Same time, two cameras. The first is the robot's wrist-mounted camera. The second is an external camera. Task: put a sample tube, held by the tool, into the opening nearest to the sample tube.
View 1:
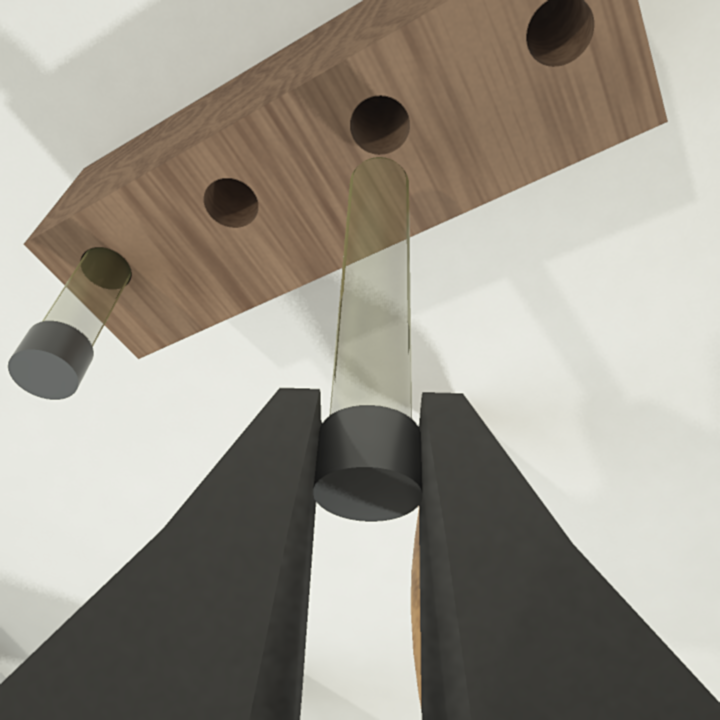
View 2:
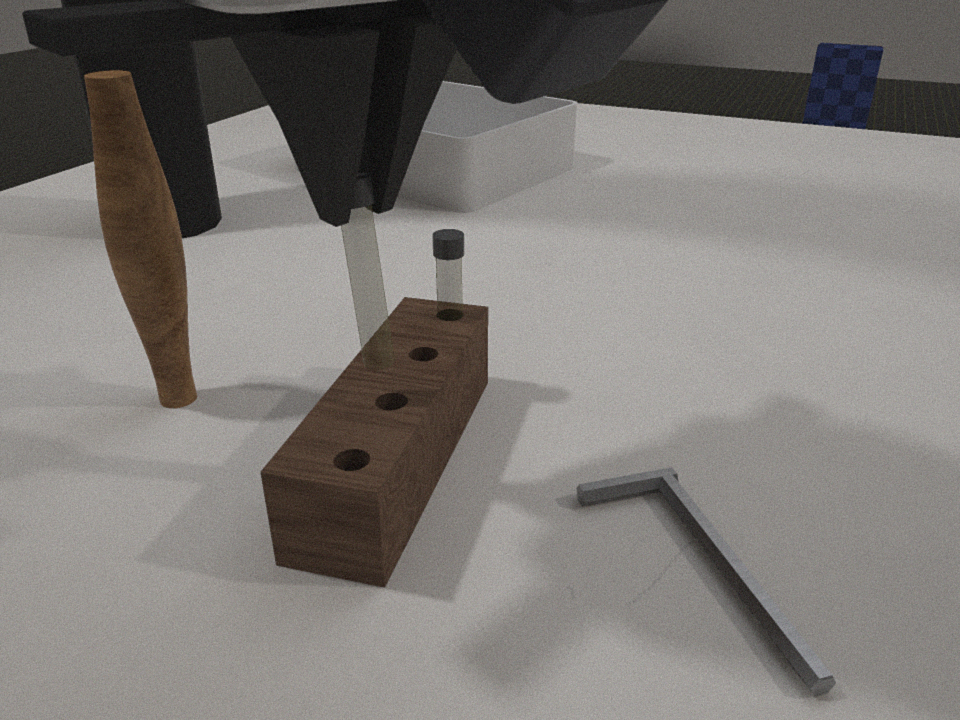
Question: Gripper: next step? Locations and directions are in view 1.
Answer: Tilt the sample tube's tail end 7.7° toward the camera, pivoting on its tip. Shift the sample tube 3.9 mm toward the camera. Then slide it straight in.

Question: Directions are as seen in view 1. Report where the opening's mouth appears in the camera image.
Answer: x=379, y=125

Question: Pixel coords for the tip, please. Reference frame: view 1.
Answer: x=379, y=180

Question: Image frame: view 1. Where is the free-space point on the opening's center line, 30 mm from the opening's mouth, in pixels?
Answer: x=377, y=223

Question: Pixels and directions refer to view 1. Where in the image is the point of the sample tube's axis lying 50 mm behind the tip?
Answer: x=368, y=477

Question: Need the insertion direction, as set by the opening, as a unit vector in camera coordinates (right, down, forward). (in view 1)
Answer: [0.03, -0.66, 0.75]

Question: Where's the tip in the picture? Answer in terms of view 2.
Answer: x=379, y=364

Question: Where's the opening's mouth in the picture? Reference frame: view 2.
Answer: x=391, y=401

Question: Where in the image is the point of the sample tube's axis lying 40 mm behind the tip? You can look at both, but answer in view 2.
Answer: x=357, y=223

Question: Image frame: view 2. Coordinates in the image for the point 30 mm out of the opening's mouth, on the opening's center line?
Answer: x=385, y=305

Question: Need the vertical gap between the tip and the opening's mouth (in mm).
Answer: 10.6 mm

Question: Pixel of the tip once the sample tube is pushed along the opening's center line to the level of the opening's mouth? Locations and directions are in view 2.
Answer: x=382, y=396

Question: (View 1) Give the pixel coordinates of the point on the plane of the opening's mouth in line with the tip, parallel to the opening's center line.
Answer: x=380, y=150
